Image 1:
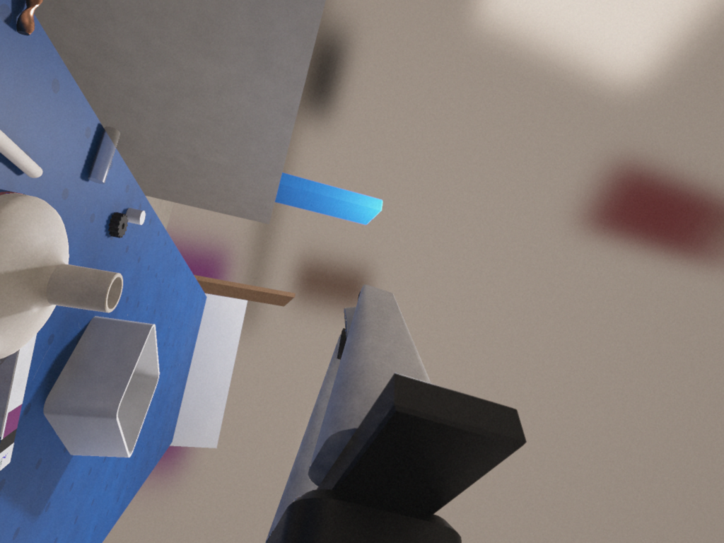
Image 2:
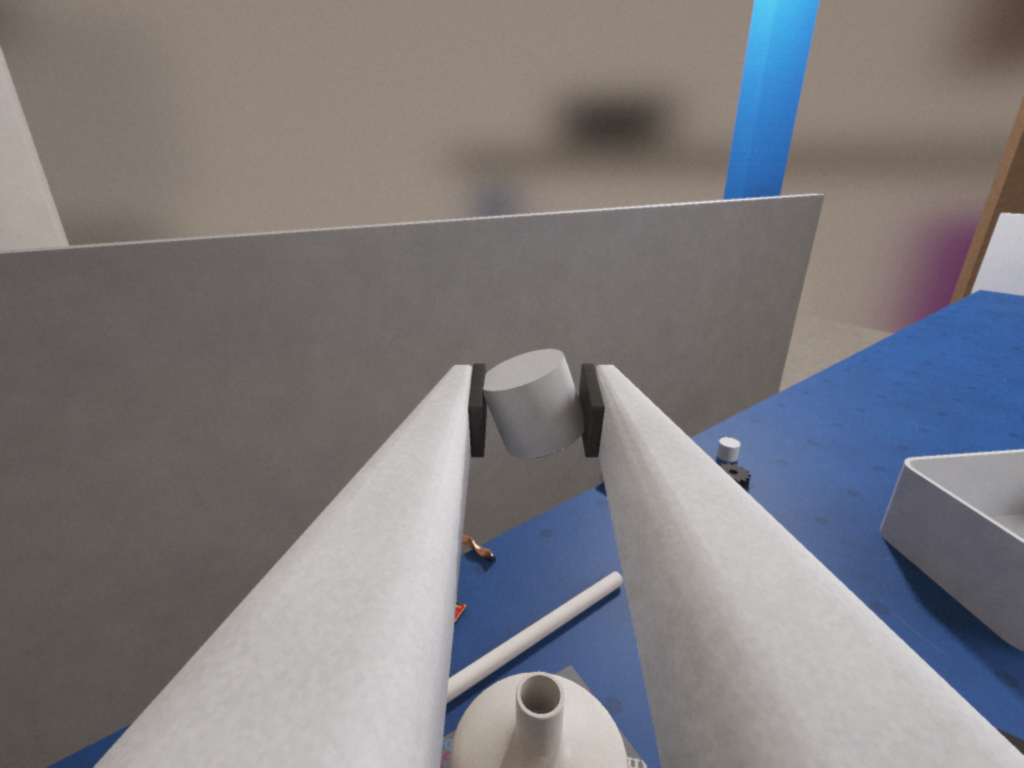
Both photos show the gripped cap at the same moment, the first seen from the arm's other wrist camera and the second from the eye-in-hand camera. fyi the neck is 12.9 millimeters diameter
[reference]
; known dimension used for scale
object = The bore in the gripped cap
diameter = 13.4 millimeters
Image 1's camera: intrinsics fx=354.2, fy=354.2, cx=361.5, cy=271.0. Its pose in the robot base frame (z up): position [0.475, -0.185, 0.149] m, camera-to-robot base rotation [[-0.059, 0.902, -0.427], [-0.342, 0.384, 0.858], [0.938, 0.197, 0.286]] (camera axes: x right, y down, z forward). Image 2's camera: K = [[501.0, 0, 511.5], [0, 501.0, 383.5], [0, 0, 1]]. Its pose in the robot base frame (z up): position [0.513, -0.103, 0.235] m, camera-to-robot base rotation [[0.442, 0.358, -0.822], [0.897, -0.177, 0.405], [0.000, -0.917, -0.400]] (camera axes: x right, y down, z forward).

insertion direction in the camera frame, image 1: [-0.94, -0.20, -0.29]
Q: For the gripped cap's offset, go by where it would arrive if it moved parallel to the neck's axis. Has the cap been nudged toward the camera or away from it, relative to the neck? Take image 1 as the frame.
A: Toward it
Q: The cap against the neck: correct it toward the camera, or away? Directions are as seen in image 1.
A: away
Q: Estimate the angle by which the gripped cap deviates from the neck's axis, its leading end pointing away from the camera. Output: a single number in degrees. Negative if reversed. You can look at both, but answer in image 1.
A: 14
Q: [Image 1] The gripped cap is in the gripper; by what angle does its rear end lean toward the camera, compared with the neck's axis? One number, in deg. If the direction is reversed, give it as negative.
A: 14
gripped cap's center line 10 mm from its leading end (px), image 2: (529, 390)
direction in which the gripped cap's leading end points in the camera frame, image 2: [0.34, 0.87, 0.35]
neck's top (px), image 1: (114, 292)
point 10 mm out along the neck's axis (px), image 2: (541, 667)
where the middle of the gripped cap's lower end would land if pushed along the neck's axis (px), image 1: (113, 293)
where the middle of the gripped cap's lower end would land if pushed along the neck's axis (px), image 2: (537, 697)
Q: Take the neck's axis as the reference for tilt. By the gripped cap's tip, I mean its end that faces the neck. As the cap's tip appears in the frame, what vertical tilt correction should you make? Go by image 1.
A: Tip tilted up
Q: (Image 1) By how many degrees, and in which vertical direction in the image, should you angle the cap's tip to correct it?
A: 15° up
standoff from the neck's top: 7.77 cm
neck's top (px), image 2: (540, 693)
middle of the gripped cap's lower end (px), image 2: (545, 434)
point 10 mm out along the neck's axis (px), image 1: (149, 298)
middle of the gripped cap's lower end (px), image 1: (346, 329)
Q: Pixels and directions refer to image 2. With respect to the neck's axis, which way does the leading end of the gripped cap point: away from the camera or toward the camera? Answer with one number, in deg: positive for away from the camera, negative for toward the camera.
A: 0
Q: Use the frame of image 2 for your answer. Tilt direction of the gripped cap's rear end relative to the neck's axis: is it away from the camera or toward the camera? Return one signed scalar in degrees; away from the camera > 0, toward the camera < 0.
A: 0
